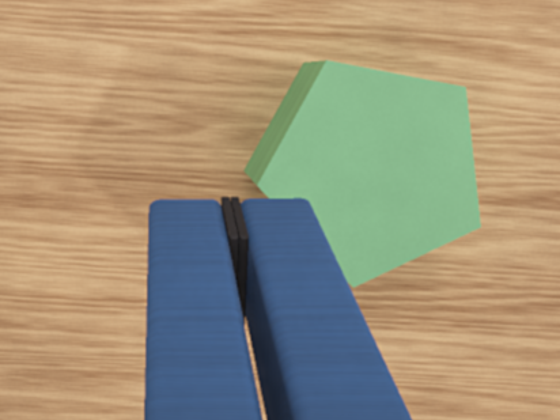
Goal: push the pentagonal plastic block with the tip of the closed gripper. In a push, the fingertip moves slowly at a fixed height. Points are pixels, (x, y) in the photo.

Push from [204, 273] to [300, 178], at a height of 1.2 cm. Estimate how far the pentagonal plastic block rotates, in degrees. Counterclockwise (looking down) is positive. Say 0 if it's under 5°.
-9
